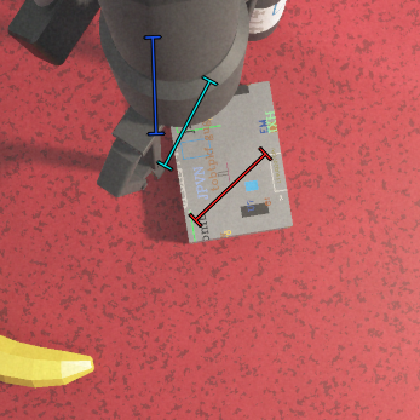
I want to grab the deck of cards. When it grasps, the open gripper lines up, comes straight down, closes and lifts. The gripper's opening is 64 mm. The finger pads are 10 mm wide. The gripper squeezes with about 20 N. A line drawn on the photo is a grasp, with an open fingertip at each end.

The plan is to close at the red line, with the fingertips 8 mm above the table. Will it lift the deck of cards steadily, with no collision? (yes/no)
no
